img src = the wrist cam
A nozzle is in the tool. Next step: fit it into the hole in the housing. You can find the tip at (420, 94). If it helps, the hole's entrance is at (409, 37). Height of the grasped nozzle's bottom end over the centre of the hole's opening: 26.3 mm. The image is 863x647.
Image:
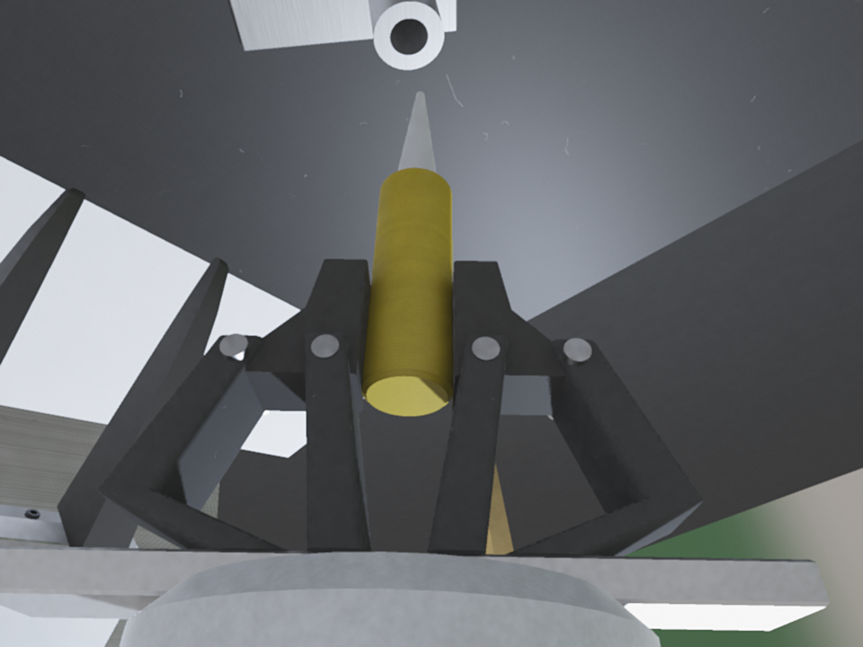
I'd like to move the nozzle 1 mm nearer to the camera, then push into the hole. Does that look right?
Not yet. Swing the nozzle's rear end 8° to the right, pivoting on its tip. Then make that move, and push it straight in.
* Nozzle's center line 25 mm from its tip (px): (417, 156)
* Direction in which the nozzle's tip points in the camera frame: [0.02, -0.81, 0.59]
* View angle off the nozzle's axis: 34°
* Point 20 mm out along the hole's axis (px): (417, 77)
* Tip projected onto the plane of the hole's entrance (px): (409, 40)
